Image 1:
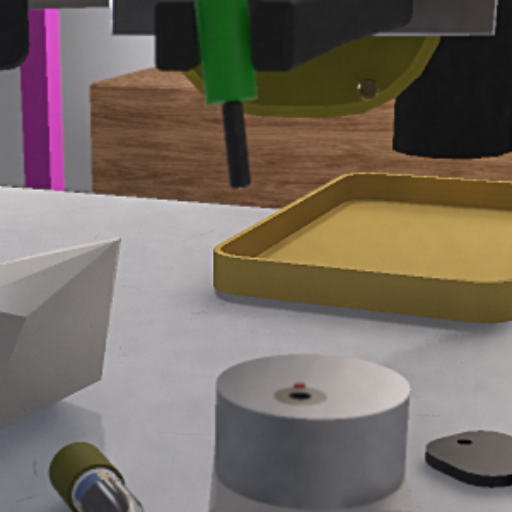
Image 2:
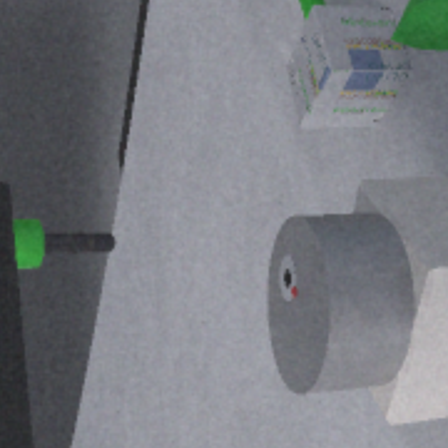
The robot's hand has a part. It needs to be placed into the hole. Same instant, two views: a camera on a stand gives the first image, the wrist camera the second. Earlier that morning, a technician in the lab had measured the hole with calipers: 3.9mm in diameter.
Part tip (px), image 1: (240, 188)
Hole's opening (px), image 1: (300, 396)
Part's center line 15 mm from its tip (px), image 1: (231, 95)
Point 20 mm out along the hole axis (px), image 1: (304, 282)
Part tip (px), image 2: (112, 242)
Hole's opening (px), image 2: (287, 278)
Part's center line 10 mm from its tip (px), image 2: (58, 243)
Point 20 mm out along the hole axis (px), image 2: (186, 282)
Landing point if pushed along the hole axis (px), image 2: (301, 236)
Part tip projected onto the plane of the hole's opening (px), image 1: (237, 389)
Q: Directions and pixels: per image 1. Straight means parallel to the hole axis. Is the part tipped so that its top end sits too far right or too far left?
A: left
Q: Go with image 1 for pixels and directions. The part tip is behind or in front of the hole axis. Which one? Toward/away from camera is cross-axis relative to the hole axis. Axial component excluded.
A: Behind
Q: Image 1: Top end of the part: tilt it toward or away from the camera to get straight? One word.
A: toward
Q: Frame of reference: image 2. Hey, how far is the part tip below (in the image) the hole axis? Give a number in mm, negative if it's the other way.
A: -7.6
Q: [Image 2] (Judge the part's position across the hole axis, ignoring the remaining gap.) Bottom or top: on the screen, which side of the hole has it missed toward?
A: top
